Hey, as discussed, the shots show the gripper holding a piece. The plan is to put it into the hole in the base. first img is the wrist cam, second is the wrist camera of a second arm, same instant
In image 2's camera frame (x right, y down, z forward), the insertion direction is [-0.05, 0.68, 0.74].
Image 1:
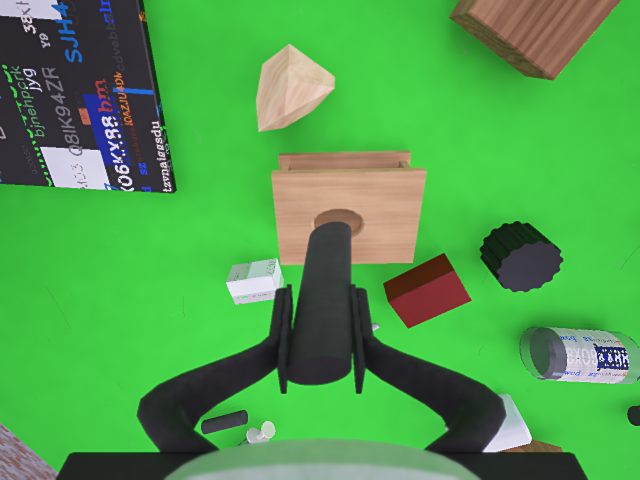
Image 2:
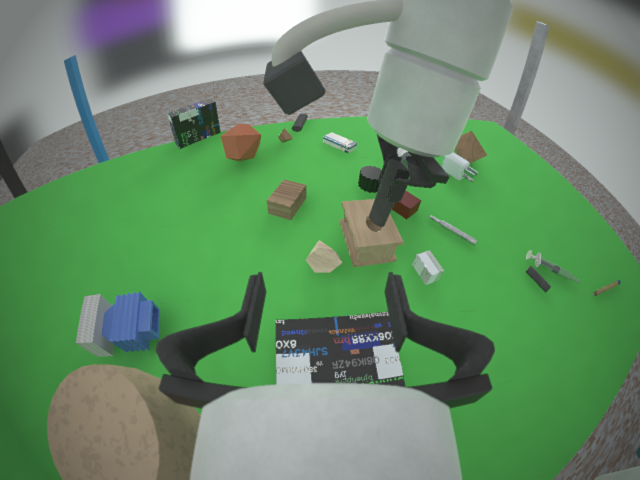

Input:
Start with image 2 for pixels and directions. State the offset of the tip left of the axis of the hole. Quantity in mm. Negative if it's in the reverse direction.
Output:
-1.9
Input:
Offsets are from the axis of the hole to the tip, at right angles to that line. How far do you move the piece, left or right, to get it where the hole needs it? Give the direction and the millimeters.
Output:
1.9 mm left
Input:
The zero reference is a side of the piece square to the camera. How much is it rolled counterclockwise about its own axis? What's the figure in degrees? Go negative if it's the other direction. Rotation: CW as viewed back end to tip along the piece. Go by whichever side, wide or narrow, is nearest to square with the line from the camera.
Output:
-31
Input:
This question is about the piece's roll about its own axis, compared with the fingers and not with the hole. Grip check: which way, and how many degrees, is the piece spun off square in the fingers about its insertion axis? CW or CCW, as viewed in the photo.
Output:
CCW 27°
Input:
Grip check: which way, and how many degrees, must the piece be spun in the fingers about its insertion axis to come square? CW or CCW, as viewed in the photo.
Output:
CW 27°
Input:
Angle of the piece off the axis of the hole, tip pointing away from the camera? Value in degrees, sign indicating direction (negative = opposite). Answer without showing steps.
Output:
+2
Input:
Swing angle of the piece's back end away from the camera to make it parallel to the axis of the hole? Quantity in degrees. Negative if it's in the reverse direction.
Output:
+2
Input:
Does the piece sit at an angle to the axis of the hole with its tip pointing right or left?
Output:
Left
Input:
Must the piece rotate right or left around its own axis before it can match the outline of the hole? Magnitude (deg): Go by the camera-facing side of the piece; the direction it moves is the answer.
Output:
26 deg left
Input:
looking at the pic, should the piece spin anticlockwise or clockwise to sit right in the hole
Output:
clockwise
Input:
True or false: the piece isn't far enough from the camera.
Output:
True
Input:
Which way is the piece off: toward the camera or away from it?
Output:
Toward the camera, 3.0 mm.
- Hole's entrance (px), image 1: (337, 224)
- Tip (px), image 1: (329, 235)
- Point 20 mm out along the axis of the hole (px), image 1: (340, 250)
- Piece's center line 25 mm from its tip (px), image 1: (326, 276)
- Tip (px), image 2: (376, 219)
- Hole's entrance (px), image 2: (373, 223)
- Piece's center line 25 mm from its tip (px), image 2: (384, 199)
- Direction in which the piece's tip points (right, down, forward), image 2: [-0.13, 0.62, 0.77]
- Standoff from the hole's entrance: 8.0 mm
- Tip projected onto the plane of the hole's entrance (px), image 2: (375, 226)
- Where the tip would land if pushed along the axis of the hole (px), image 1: (329, 225)
